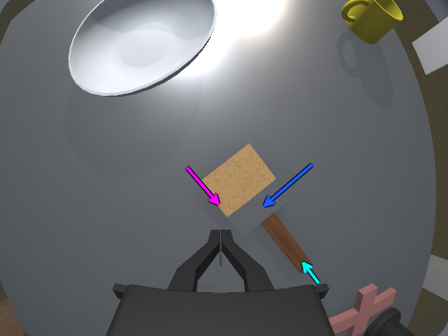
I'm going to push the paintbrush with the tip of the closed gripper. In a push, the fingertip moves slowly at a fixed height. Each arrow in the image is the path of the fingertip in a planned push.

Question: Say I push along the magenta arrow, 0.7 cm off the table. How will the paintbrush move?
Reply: It slides, and turns counterclockwise by about 15° (seen from above).
